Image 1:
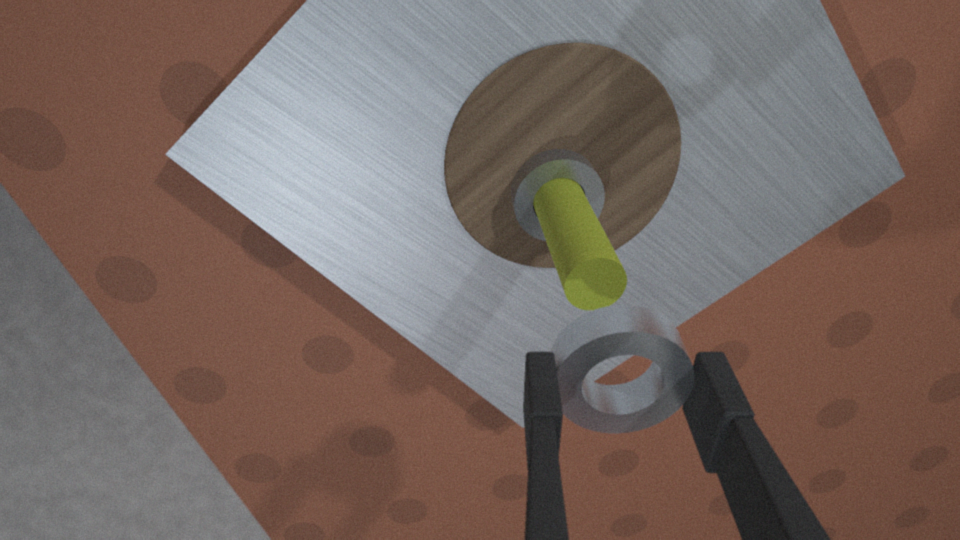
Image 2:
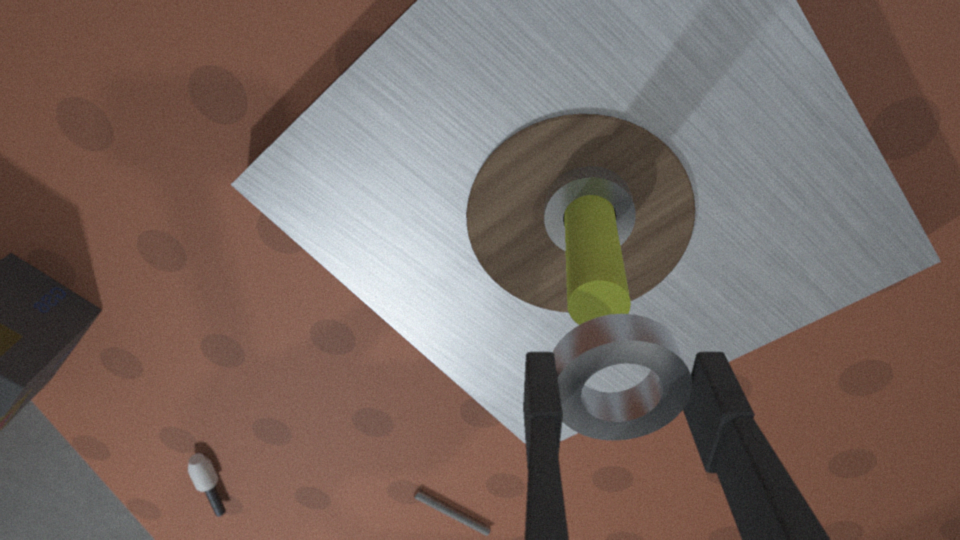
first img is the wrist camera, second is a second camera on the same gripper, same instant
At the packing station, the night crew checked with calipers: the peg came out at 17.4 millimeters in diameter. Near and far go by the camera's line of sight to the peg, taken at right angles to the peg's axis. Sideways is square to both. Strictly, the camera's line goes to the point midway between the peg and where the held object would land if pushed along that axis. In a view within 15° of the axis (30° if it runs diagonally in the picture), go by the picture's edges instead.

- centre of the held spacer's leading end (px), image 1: [615, 357]
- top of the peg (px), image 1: [595, 285]
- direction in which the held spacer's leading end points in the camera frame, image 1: [0.00, -0.55, 0.83]
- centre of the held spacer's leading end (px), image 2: [614, 364]
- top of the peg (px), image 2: [598, 306]
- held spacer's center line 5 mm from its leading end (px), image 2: [618, 379]
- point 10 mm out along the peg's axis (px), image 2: [601, 329]
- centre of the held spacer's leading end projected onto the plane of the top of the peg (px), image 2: [605, 299]
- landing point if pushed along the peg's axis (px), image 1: [588, 293]

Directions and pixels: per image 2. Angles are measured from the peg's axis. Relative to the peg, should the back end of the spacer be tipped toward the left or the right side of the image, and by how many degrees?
Toward the left side, 5 degrees

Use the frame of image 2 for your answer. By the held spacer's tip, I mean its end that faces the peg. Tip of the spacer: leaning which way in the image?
Left

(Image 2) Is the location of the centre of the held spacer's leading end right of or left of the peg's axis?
right

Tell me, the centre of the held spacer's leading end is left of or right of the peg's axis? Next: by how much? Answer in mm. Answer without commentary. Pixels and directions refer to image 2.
right, 2 mm

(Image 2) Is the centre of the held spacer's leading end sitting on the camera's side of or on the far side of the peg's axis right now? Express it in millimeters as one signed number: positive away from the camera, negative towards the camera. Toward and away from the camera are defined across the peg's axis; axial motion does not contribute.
-2

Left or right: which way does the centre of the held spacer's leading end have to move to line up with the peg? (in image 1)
right
